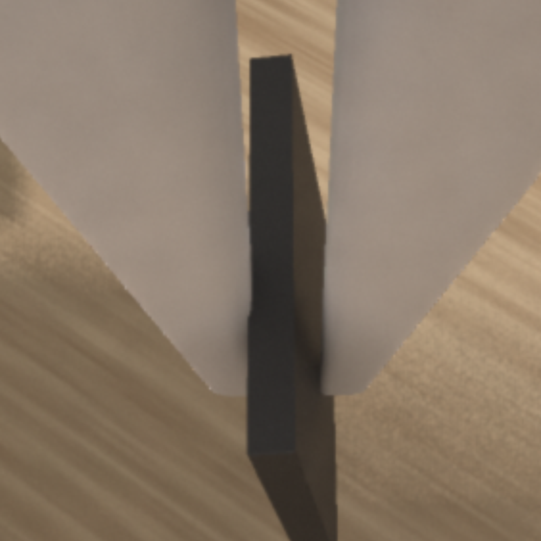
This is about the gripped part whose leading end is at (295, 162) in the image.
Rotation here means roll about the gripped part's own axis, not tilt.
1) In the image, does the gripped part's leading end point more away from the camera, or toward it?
away
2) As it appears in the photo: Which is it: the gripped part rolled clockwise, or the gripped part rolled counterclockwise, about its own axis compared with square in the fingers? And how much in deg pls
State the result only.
8° counterclockwise
